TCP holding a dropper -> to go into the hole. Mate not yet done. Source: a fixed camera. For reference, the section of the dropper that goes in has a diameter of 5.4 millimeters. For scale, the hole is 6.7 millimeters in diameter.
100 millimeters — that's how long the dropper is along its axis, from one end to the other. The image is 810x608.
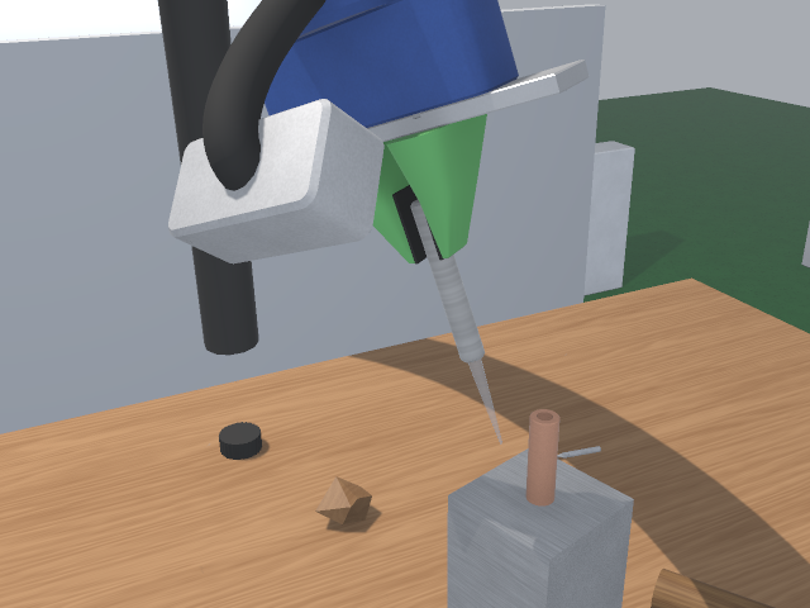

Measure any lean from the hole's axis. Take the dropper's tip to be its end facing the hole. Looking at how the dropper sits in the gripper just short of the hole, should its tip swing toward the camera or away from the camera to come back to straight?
Its tip should swing 4.9° away from the camera.
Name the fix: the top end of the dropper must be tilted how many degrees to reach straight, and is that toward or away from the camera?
4.9 degrees toward the camera
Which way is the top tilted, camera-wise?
Away from the camera.
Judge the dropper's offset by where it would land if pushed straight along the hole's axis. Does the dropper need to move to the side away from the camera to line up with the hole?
Yes
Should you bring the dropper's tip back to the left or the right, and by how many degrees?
The left, 18.2°
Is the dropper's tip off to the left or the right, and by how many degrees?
The right, 18.2°
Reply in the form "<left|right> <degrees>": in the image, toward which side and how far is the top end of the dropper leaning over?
left 18.2
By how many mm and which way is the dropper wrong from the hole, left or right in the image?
16.6 mm left
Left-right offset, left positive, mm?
16.6 mm
